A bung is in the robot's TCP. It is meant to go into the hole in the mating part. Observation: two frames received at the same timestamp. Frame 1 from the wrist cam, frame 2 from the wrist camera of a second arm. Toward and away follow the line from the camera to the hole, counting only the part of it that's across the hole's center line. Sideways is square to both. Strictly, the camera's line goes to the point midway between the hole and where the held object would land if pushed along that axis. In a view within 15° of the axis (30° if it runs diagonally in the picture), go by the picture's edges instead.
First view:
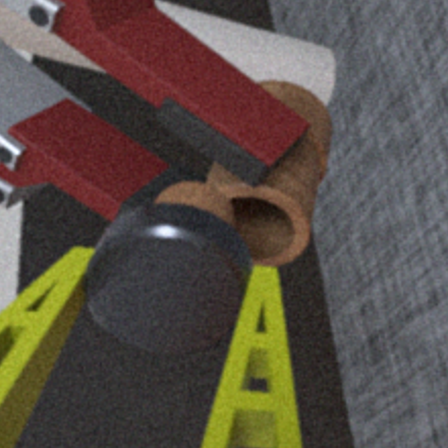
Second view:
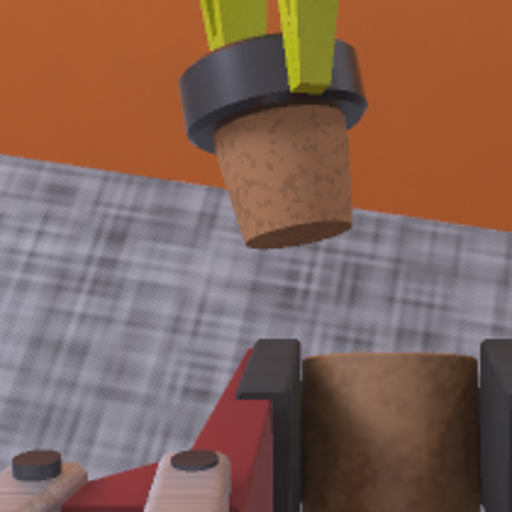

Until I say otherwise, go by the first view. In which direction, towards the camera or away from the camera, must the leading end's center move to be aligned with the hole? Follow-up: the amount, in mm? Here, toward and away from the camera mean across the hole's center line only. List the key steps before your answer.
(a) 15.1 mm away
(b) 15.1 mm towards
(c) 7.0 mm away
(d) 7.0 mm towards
The first view: leading end at [194, 216], hole at [252, 229]
The second view: leading end at [299, 235], hole at [389, 358]
Let g be the gap along the axis, d the offset away from the first view's camera, and s the offset to the right in the first view
s ≈ -12.3 mm
In the first view it looks 0.2 mm out along the axis: 0.7 g + 0.72 d + 0.04 s = 0.2
In the second view it looks 17.5 mm out along the axis: 1.0 g - 0.01 d - 0.07 s = 17.5
Solving: g = 16.5 mm, d = -15.1 mm
Final answer: a
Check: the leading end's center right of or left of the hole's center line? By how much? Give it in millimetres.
left, 12.3 mm
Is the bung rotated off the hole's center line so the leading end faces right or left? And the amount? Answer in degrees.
left, 1 degree
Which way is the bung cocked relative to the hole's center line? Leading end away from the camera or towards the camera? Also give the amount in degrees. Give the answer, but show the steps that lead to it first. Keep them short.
If it were straight, the bung would be seen about 45° from end-on
It's seen about 34° from end-on
Its tail end leans 45 - 34 = 11° towards the camera, so its leading end points away from the camera
Final answer: away, 11 degrees
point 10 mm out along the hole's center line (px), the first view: [243, 259]
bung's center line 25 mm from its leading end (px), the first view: [166, 295]
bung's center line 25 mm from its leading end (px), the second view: [268, 71]
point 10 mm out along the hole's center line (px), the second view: [389, 294]
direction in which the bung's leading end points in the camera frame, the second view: [0.19, 0.97, -0.17]
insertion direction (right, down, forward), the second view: [0.00, 0.98, -0.19]
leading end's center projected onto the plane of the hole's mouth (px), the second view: [298, 351]
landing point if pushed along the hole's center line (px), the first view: [213, 165]
